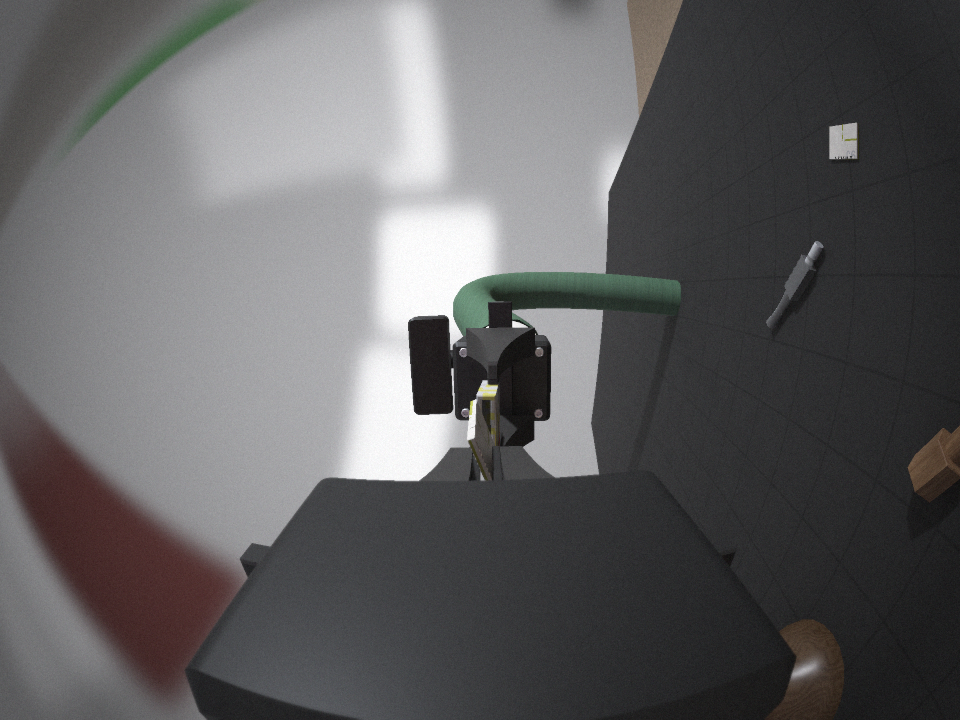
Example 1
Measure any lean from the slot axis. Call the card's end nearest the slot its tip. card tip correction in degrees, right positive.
6

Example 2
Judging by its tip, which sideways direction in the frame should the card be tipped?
Right

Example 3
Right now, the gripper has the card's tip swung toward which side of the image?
Left

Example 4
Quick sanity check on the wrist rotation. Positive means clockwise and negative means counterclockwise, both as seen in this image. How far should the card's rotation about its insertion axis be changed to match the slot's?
19°

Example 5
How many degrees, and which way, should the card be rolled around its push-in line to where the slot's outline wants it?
19° clockwise.

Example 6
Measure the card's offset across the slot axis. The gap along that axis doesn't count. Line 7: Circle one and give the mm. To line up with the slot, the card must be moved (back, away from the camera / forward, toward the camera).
Back, away from the camera, 1.8 mm

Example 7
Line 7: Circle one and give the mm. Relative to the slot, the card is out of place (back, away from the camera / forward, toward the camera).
Forward, toward the camera, 1.8 mm

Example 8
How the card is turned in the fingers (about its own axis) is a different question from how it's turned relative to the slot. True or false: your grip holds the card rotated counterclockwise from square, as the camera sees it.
True
